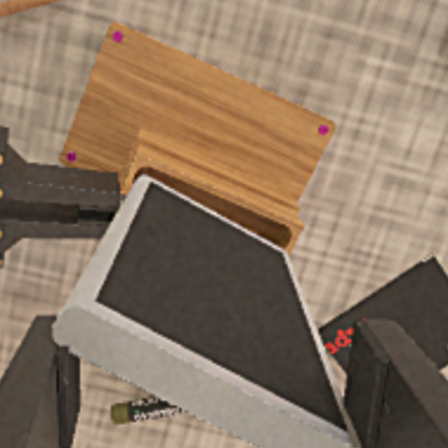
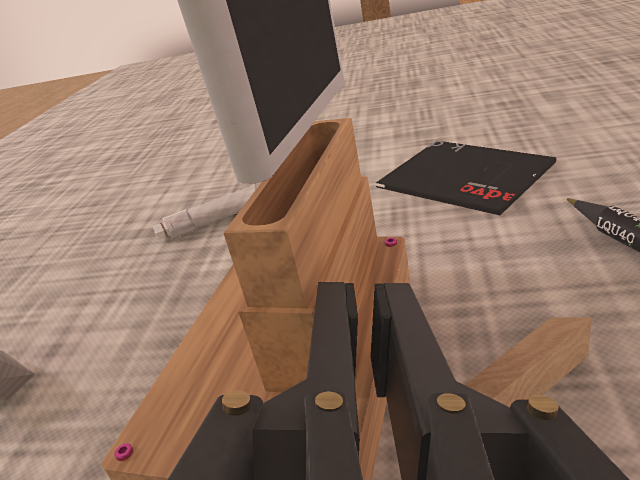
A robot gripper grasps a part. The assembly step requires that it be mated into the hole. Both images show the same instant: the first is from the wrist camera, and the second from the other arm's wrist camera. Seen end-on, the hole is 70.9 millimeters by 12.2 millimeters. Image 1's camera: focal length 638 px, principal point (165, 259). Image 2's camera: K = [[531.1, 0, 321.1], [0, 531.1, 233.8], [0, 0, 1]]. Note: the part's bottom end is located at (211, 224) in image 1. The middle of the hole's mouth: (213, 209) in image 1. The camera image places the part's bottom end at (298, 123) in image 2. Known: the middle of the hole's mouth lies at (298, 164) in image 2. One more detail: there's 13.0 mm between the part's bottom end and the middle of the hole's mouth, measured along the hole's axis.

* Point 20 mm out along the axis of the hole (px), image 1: (215, 222)
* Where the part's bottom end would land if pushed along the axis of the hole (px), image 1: (209, 215)
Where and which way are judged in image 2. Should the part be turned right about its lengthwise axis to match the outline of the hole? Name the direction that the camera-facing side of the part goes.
Yes
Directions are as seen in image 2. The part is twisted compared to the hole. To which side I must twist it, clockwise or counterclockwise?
Counterclockwise
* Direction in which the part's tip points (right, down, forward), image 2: [0.20, 0.81, 0.55]
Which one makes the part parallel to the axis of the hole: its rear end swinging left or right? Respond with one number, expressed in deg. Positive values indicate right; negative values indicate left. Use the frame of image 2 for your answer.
1
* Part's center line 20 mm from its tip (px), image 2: (281, 55)
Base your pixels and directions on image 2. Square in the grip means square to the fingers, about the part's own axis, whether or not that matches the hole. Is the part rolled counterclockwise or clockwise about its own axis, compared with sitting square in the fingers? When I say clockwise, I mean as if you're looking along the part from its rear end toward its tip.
Clockwise
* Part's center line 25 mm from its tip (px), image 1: (211, 242)
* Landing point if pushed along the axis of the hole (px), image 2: (307, 164)
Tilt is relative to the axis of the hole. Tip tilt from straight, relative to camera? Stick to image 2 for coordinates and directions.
3° away from the camera.
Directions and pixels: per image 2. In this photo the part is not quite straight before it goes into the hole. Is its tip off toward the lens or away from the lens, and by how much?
Away from the lens, 3°
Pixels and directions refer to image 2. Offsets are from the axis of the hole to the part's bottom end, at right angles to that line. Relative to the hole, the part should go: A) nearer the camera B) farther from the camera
B
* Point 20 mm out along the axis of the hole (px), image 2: (283, 101)
